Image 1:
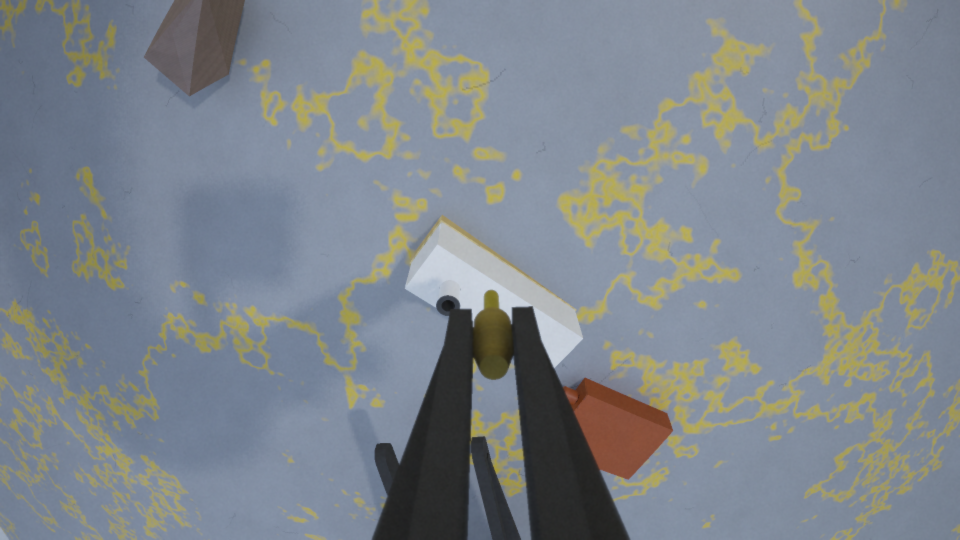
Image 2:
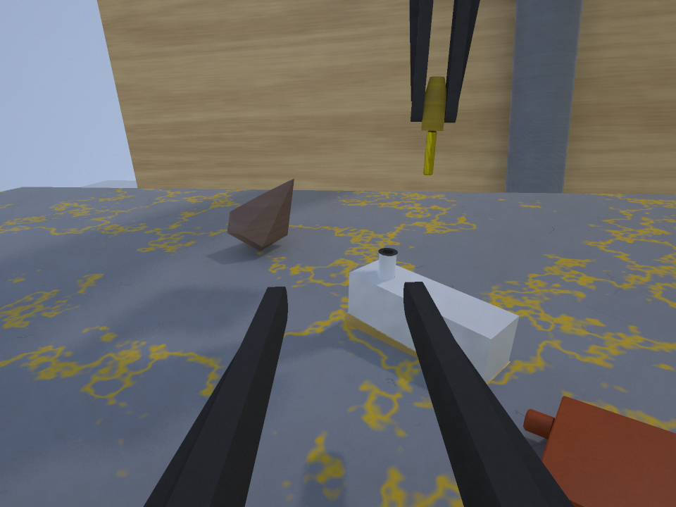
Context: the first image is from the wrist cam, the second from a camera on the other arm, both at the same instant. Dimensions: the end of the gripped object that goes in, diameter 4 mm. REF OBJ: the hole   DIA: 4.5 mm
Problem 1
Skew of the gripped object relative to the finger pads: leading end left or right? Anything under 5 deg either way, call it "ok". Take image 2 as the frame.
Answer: ok

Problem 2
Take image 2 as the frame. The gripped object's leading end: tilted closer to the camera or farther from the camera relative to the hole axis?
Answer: Closer

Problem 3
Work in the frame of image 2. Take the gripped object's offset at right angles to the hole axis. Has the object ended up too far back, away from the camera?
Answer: Yes

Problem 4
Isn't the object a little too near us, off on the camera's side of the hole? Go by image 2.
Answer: No

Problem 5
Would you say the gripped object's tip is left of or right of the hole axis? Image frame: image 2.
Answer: Right
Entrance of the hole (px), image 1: [448, 305]
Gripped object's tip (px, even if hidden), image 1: [491, 295]
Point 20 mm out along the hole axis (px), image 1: [444, 340]
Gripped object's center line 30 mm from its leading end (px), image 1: [493, 348]
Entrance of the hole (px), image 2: [388, 251]
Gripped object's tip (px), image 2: [427, 175]
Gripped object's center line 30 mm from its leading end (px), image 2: [435, 99]
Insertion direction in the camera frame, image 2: [-0.01, 0.91, 0.41]
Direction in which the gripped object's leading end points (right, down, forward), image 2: [-0.03, 0.96, 0.29]
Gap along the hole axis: 28.2 mm
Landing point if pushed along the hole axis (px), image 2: [421, 236]
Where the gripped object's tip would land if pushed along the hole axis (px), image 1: [489, 251]
